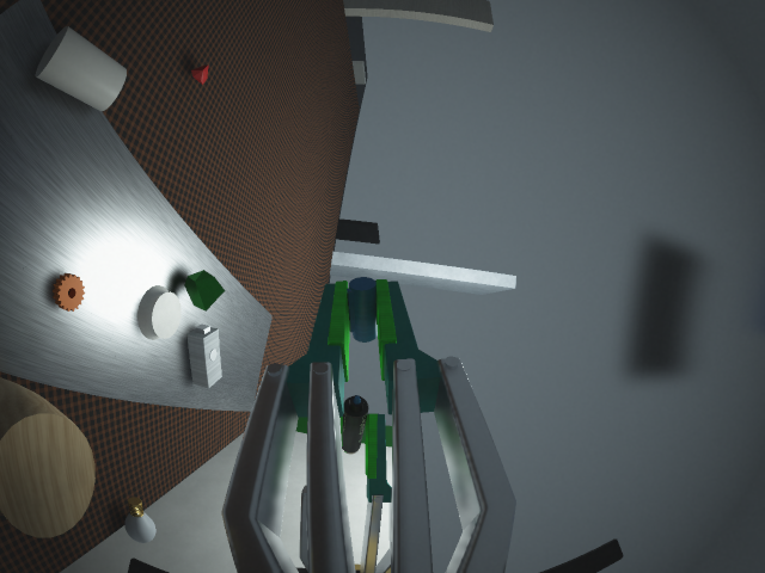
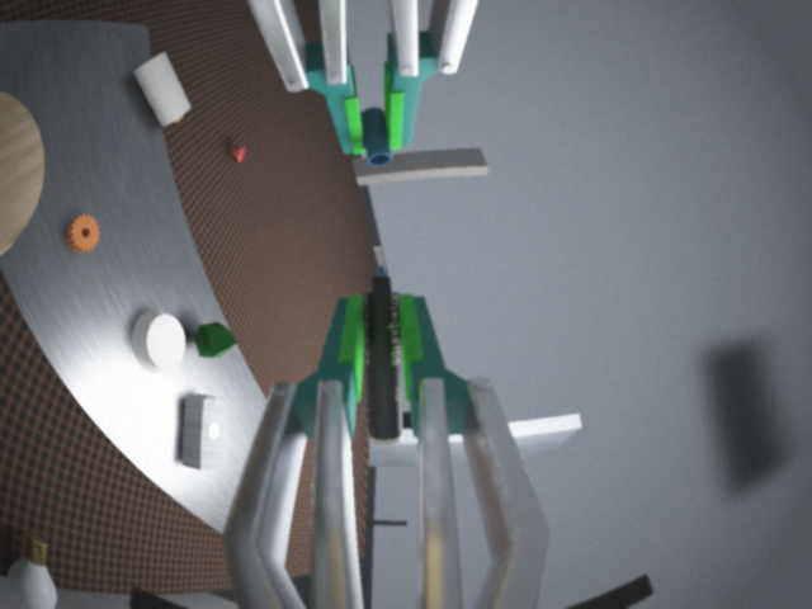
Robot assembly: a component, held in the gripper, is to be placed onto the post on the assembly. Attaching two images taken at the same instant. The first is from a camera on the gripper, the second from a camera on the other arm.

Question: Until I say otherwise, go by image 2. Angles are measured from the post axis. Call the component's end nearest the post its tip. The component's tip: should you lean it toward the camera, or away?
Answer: away
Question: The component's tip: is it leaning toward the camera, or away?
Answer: toward
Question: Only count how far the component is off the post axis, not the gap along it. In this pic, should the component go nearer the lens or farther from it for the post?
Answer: Nearer
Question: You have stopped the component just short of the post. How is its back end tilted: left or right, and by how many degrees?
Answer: Left, 7.5°
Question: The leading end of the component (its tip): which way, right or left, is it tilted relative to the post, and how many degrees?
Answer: Right, 7.5°
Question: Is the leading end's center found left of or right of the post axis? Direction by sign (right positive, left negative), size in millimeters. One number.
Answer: -0.1
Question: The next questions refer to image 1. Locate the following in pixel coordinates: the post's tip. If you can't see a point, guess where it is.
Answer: x=357, y=397
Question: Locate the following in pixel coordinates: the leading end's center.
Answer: x=365, y=334
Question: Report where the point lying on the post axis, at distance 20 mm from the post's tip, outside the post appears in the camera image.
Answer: x=360, y=379
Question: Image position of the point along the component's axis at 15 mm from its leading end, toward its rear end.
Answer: x=363, y=310
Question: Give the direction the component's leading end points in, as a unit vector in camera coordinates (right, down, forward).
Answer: [0.01, 0.86, 0.50]
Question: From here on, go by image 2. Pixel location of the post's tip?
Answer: x=380, y=266
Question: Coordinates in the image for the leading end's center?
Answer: x=380, y=159
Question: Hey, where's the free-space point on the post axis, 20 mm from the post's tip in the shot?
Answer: x=380, y=222
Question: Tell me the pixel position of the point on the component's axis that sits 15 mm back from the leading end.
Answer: x=376, y=135
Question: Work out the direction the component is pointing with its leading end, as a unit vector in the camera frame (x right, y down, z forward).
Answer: [0.16, 0.98, -0.08]
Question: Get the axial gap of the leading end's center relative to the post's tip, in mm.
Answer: 52.8
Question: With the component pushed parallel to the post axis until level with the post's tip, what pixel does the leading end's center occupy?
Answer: x=380, y=266
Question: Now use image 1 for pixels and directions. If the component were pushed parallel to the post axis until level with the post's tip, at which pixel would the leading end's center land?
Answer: x=357, y=390
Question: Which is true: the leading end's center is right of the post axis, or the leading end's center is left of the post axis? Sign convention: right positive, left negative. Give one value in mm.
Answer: -0.8
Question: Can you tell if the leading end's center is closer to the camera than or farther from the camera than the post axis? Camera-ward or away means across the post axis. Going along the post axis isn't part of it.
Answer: farther
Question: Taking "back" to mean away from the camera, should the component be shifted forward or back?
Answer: forward
